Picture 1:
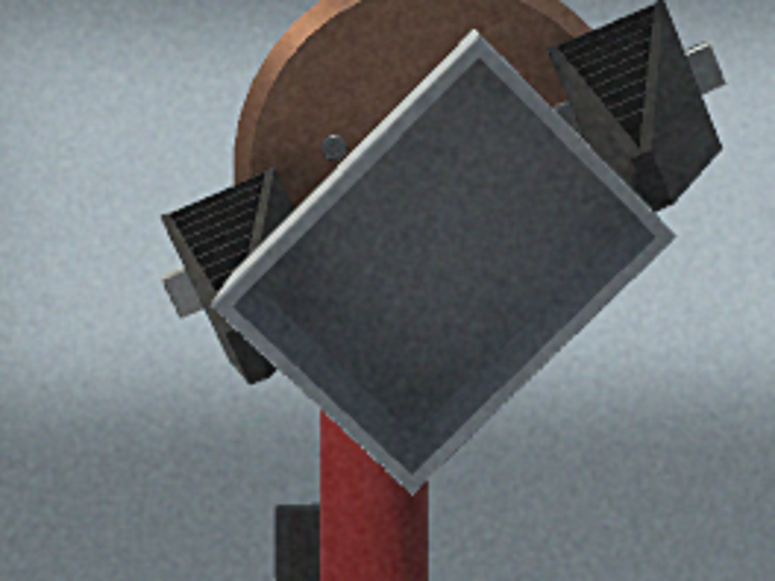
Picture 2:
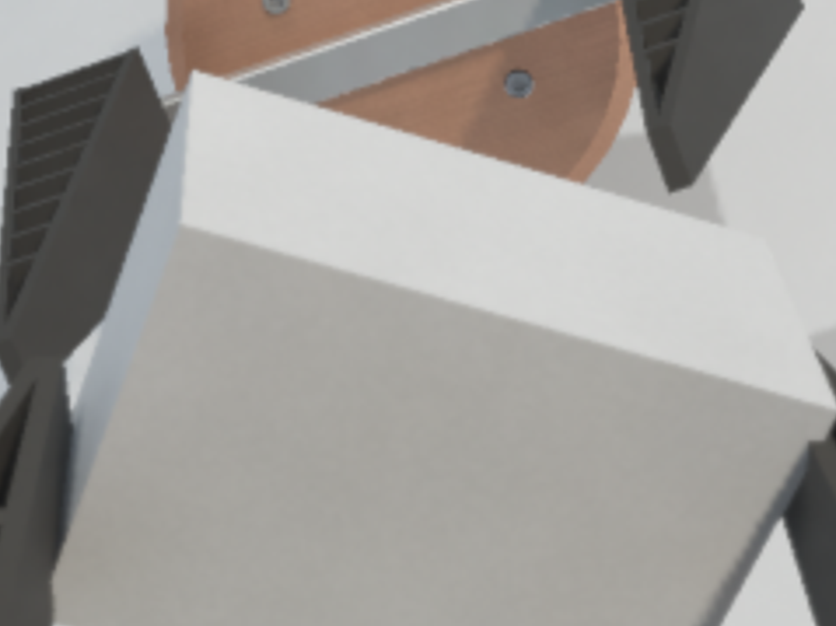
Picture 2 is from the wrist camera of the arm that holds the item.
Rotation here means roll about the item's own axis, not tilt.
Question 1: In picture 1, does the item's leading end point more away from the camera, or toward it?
toward
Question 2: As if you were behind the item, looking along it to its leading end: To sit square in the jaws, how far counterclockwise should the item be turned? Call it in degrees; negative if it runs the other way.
22
